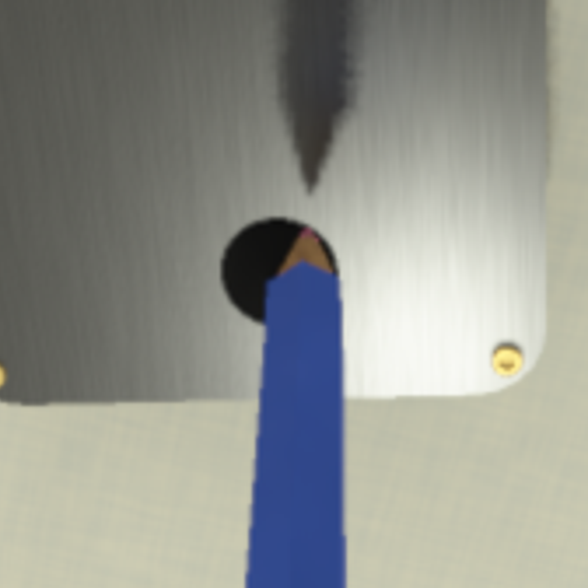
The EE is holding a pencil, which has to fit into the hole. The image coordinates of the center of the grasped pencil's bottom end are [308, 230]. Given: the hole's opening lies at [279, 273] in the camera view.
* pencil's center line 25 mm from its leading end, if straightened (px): [294, 309]
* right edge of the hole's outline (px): [338, 285]
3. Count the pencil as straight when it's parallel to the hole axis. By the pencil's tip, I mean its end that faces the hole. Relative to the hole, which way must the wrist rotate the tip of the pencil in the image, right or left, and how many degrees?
Right, 3.0 degrees
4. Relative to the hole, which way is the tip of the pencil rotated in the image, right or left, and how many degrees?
Left, 3.0 degrees
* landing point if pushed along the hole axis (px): [311, 213]
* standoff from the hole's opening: 6 mm
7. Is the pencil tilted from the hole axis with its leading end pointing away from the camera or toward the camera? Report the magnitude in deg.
2.0° away
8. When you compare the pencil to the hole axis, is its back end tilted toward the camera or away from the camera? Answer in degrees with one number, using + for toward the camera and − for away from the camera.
+2.0
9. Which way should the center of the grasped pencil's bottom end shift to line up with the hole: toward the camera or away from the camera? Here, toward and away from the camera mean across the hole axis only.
away
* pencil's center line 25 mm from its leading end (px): [305, 305]
